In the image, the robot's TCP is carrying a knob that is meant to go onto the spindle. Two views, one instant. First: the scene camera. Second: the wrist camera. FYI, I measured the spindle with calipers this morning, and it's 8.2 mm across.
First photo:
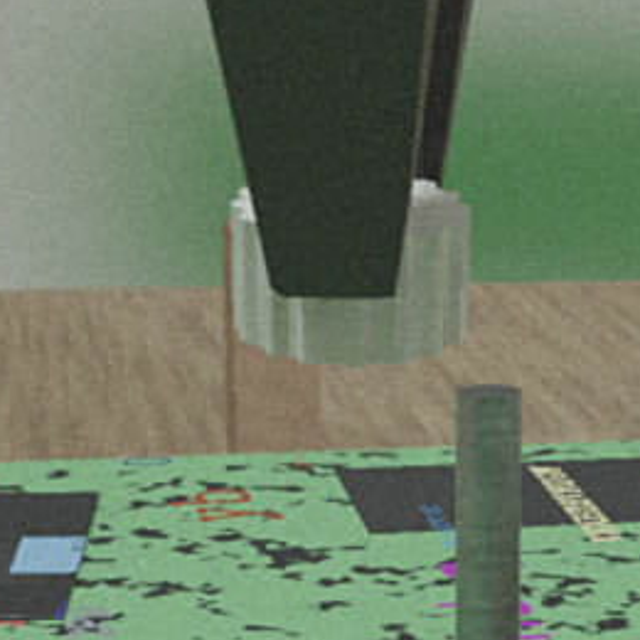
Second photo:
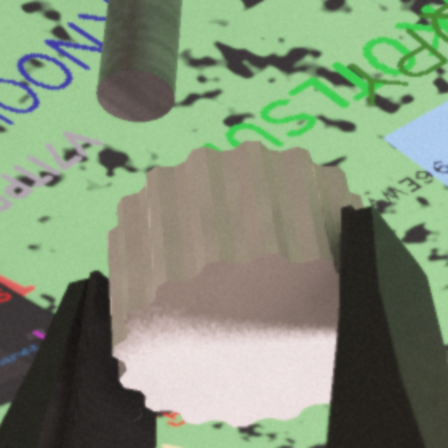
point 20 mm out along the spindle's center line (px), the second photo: [119, 254]
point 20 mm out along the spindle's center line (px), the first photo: [489, 230]
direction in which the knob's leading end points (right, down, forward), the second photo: [-0.16, -0.70, 0.69]
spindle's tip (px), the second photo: [135, 96]

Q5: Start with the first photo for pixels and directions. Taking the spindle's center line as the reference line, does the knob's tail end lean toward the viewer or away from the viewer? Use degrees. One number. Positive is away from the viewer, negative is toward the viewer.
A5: -10
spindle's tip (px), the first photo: [488, 390]

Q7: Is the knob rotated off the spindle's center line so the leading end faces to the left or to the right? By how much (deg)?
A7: 1° left

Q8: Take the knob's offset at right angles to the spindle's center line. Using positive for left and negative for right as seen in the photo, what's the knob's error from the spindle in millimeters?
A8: +16.7 mm
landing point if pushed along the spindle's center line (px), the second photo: [239, 174]
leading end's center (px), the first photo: [351, 325]

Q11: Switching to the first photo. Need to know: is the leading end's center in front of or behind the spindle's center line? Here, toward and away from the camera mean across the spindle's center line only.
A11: in front
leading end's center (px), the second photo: [238, 234]
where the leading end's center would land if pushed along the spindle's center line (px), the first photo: [352, 392]
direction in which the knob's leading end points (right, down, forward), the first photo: [-0.08, 0.91, 0.41]

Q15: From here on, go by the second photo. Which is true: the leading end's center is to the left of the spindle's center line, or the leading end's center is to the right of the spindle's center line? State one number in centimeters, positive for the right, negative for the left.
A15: 1.17

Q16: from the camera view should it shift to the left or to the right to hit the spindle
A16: to the left
